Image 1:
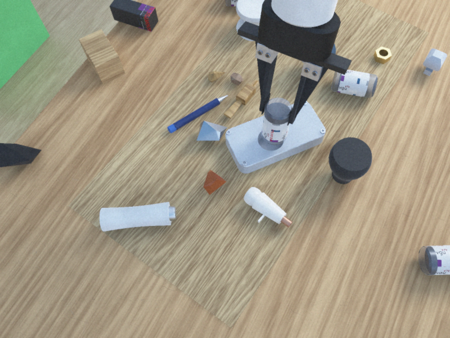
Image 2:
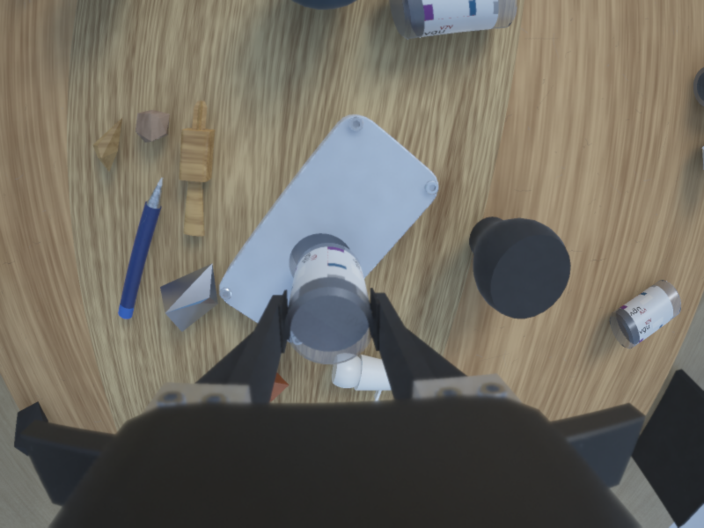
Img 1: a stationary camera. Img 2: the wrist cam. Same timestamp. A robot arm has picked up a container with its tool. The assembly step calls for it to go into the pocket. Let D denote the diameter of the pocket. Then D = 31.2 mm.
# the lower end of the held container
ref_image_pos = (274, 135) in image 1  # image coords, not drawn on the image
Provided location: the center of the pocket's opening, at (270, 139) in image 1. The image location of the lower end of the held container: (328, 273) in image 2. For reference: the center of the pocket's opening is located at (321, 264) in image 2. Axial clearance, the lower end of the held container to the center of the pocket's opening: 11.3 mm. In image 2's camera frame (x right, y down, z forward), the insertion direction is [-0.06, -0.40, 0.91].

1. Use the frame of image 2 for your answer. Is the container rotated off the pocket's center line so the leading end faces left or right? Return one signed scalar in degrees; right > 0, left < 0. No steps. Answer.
0.3

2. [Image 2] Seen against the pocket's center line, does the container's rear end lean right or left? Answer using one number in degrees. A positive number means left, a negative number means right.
0.3

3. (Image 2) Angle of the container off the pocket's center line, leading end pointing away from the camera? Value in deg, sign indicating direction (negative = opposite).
3.9

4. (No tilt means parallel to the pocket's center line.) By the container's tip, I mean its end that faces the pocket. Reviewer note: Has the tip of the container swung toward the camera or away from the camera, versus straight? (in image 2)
The tip has swung 3.9° away from the camera.

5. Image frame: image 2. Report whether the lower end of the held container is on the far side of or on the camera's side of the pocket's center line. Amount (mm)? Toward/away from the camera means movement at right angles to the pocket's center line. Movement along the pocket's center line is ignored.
Camera's side, 1 mm

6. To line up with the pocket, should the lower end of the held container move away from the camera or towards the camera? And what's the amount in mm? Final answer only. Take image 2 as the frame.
Away, 1 mm

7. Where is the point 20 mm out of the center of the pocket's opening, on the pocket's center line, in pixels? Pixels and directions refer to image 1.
(271, 130)

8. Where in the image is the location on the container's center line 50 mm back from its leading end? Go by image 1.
(278, 108)

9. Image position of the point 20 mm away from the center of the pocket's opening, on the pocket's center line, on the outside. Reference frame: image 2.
(320, 282)

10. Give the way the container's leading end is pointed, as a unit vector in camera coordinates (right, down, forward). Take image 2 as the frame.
[-0.06, -0.34, 0.94]

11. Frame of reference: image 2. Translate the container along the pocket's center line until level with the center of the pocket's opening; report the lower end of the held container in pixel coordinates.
(328, 262)

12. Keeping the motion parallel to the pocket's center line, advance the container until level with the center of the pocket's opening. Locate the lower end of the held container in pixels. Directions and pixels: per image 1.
(273, 140)

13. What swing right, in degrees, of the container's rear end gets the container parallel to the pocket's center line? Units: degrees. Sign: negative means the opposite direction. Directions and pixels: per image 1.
-1.1
